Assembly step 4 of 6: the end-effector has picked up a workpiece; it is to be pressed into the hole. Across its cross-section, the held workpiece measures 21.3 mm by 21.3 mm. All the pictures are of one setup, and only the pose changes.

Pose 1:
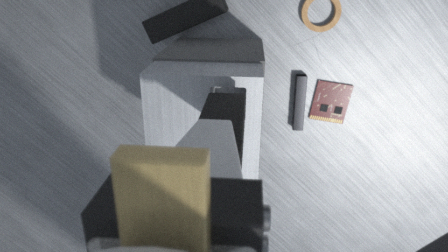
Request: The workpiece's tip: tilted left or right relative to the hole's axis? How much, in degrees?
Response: 0°
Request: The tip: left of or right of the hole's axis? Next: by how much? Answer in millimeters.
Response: 0.0 mm
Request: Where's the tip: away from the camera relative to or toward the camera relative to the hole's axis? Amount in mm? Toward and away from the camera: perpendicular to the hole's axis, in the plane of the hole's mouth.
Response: 0.0 mm

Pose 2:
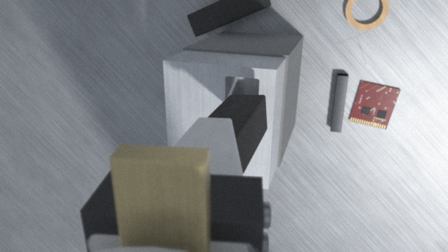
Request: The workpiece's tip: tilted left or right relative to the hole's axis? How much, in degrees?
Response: 0°
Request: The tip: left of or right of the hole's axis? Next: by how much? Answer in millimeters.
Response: Right, 9.4 mm
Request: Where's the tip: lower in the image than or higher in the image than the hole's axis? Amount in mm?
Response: Lower, 4.0 mm

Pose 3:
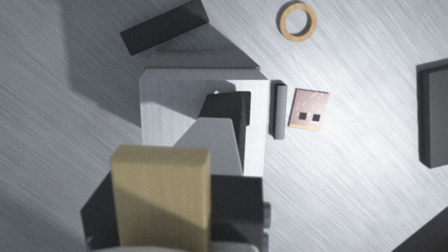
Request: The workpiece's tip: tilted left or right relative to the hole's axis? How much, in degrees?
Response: Right, 10°
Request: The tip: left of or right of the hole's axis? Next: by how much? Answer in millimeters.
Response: Left, 3.3 mm
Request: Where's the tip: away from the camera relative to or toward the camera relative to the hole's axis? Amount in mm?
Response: Toward, 1.7 mm

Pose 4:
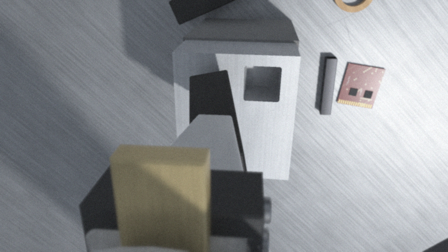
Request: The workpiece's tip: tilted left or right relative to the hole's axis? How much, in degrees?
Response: Left, 13°
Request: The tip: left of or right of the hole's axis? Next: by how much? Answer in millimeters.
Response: Left, 27.5 mm

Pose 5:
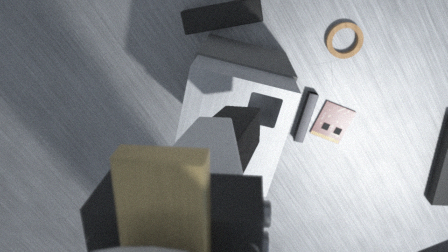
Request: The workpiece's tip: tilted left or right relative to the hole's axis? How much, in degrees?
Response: Right, 10°
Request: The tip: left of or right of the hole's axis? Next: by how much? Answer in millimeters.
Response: Left, 13.1 mm
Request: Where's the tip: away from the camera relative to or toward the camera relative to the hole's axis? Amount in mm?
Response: Toward, 3.7 mm
